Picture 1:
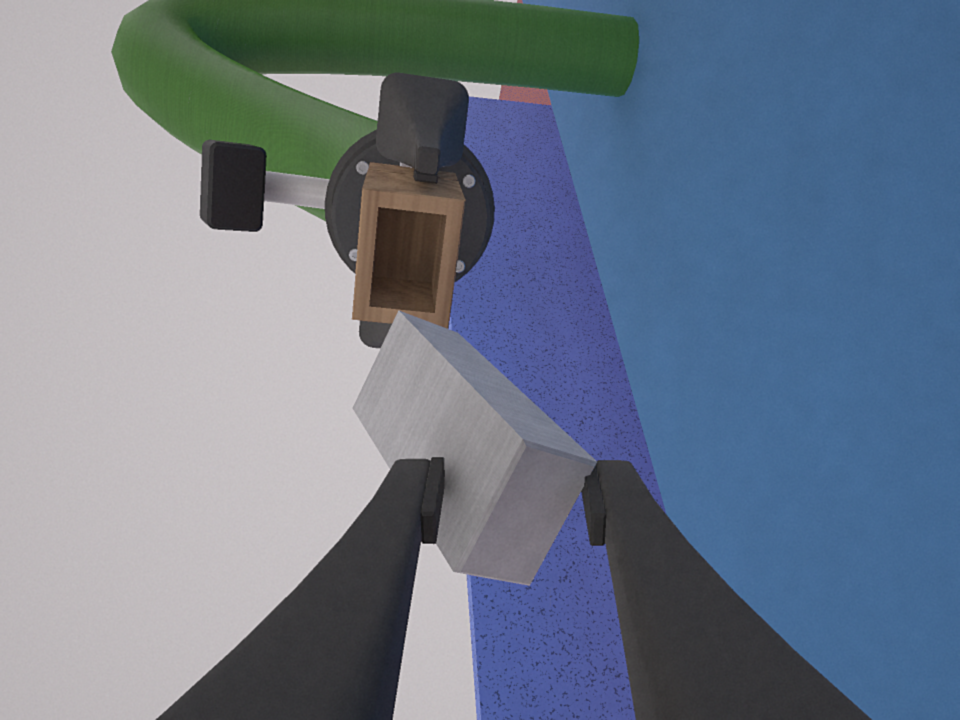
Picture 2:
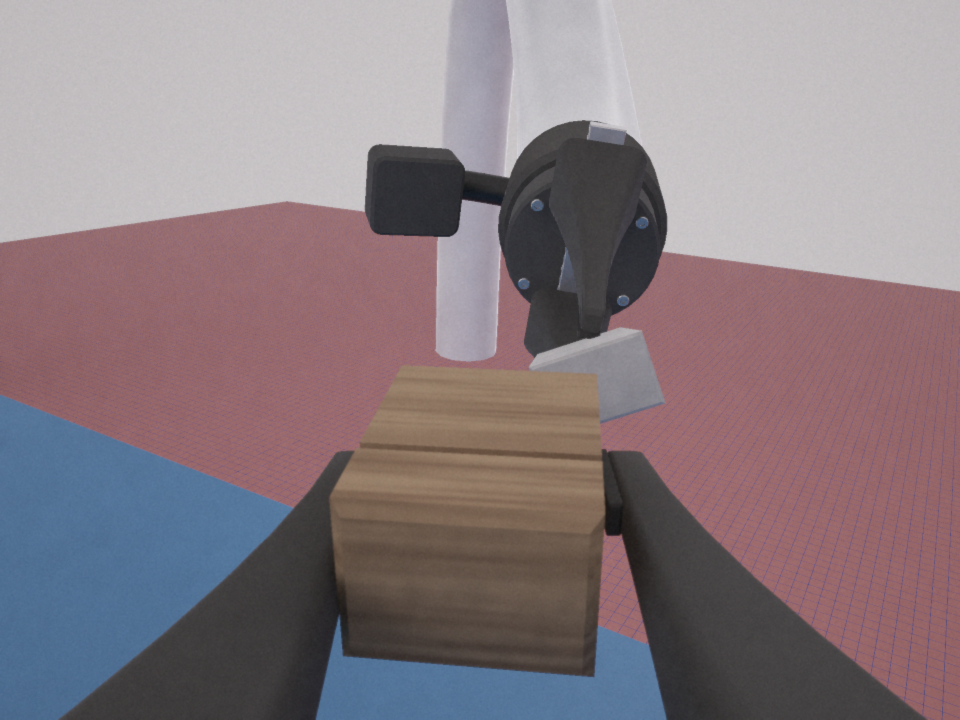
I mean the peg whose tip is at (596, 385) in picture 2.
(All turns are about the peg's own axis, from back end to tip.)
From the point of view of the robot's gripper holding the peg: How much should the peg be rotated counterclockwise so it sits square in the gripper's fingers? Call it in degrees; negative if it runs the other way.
30
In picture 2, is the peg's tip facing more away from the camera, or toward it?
toward
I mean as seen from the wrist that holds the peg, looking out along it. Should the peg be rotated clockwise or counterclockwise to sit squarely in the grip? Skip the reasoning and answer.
counterclockwise
